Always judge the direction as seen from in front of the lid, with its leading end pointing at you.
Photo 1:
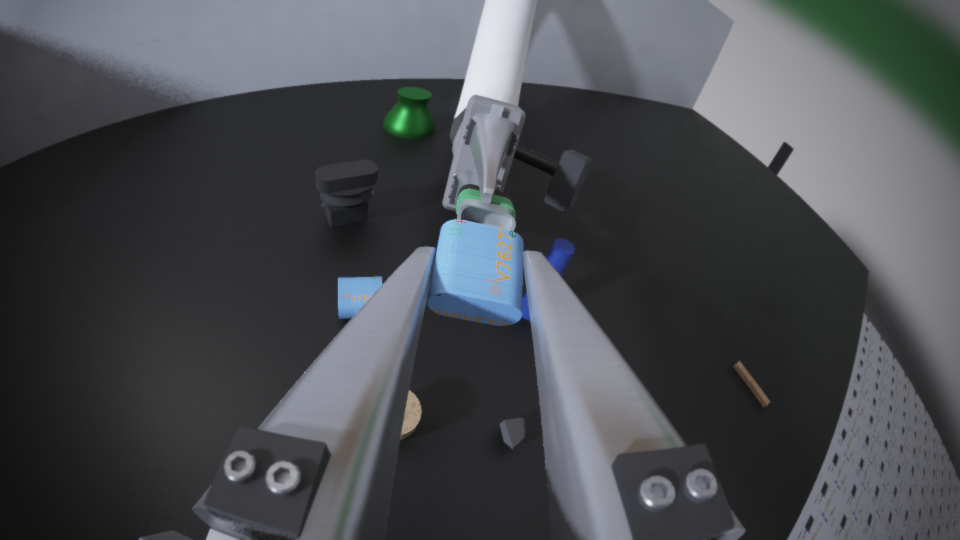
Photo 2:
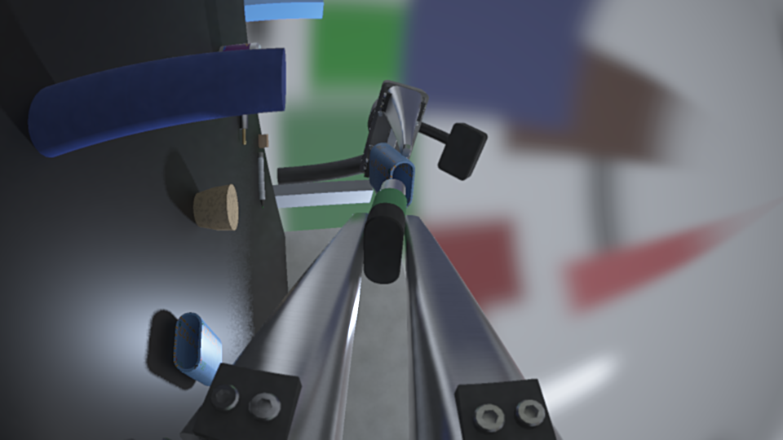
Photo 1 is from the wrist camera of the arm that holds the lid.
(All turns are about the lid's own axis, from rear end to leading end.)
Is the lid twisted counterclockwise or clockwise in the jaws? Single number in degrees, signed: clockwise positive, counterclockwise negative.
-13
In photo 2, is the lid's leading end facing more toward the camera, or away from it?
Toward
